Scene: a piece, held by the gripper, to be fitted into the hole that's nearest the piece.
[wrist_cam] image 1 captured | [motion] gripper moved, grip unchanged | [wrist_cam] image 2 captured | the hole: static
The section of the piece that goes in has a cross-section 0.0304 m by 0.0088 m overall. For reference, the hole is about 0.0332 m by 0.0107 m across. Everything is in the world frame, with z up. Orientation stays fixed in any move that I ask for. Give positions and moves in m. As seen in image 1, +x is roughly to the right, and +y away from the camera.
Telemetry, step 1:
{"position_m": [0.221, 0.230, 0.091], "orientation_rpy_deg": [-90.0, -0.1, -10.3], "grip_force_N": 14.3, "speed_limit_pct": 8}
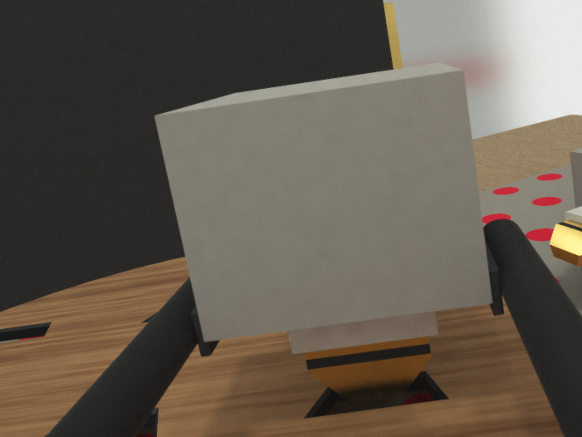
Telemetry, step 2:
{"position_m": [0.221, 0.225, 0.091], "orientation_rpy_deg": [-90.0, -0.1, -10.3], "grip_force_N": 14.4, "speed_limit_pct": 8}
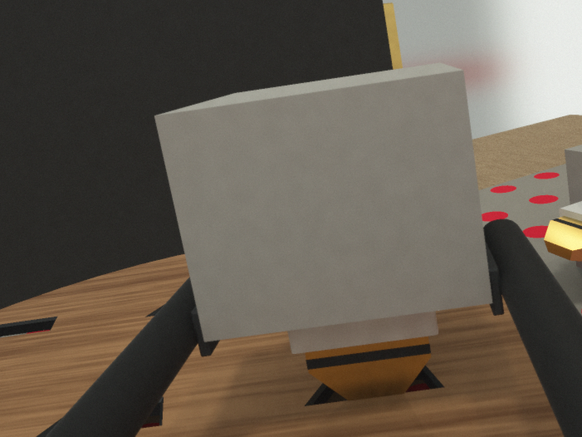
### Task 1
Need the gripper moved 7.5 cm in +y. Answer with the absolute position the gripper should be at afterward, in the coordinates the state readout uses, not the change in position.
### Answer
[0.221, 0.300, 0.091]

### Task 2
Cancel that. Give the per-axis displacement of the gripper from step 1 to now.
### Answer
[0.000, -0.005, 0.000]

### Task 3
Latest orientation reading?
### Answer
[-90.0, -0.1, -10.3]

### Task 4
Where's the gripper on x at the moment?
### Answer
0.221
